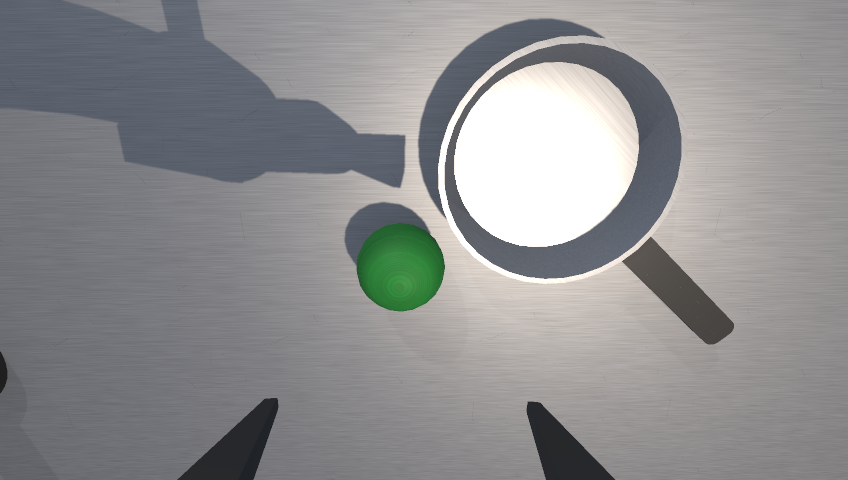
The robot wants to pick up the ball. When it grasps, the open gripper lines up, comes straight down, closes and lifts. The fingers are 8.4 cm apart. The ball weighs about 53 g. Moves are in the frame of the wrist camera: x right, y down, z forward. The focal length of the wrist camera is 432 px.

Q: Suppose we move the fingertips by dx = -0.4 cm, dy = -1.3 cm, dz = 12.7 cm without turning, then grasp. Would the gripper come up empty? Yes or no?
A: Yes

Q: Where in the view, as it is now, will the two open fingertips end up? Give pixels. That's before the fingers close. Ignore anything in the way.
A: (340, 305) and (473, 308)

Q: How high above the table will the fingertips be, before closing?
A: 3.6 cm

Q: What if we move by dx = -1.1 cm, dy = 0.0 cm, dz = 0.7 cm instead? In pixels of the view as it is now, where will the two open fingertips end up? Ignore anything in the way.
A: (254, 395) and (493, 398)
